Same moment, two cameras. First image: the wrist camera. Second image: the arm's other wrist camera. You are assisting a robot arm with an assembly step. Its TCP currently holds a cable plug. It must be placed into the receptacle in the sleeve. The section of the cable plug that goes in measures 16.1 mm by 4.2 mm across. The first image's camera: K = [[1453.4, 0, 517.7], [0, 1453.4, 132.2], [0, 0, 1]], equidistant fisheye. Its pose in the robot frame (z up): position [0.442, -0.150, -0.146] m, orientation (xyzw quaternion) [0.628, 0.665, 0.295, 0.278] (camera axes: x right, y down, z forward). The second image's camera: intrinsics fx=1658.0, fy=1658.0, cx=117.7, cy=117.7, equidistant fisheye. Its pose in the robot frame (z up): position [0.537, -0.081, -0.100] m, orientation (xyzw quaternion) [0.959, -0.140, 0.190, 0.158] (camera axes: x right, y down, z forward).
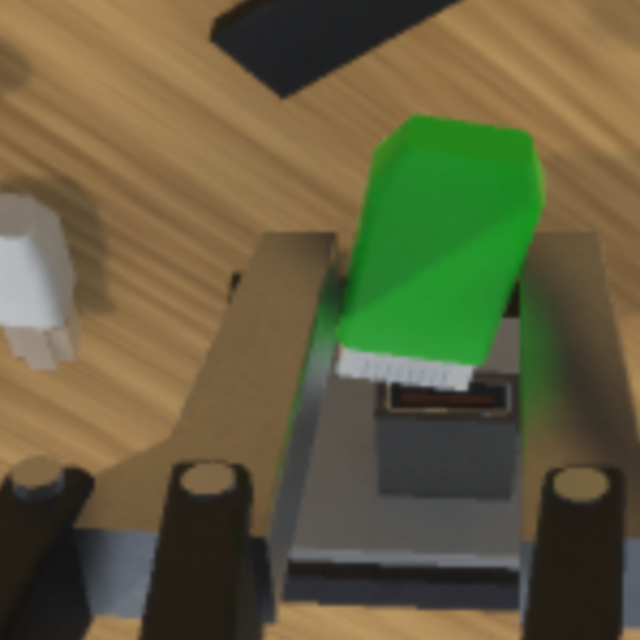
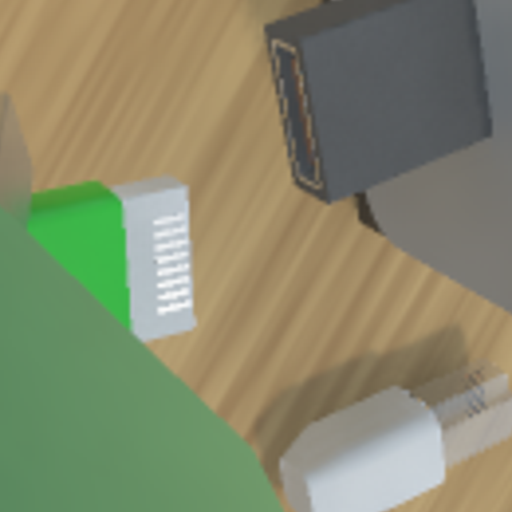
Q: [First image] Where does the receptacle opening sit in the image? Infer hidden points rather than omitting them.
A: (448, 395)

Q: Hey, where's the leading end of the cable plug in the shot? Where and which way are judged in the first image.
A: (402, 369)

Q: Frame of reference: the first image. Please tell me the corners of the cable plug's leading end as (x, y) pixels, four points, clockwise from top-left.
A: (339, 347), (466, 363), (466, 392), (336, 376)

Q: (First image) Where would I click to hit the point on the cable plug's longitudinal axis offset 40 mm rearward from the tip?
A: (463, 162)

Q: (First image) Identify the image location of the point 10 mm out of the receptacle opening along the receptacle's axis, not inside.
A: (449, 356)

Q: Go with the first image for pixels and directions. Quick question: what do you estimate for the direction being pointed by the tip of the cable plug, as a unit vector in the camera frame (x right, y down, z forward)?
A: [-0.22, 0.66, 0.72]

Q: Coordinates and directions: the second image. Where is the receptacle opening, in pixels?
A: (297, 115)

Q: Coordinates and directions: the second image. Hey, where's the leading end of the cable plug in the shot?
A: (182, 252)

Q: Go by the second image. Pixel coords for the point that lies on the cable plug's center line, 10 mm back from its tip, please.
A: (94, 272)

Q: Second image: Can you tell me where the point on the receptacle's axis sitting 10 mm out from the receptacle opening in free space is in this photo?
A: (219, 145)

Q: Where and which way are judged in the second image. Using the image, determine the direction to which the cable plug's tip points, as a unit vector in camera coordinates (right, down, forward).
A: [0.91, -0.18, 0.37]

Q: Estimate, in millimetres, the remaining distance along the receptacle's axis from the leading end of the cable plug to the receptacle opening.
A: 20.4 mm

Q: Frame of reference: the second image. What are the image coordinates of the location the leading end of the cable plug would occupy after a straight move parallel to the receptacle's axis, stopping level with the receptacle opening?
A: (348, 184)

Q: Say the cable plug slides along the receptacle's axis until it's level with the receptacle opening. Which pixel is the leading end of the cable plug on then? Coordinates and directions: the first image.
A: (403, 451)

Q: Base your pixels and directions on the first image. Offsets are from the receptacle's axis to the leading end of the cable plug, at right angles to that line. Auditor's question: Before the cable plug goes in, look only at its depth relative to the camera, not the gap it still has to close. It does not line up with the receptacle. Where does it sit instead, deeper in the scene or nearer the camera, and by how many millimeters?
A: Nearer the camera, 8.9 mm

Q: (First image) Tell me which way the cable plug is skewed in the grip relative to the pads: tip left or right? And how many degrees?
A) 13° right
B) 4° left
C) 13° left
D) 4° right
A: C

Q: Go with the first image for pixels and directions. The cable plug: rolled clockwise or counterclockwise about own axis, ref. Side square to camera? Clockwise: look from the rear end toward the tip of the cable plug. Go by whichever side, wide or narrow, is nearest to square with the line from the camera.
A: counterclockwise

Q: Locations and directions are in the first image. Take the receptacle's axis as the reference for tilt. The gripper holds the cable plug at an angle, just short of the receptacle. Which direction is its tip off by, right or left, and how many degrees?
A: Left, 9 degrees

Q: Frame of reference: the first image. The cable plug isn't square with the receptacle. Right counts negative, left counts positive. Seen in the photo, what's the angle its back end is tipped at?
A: -9°
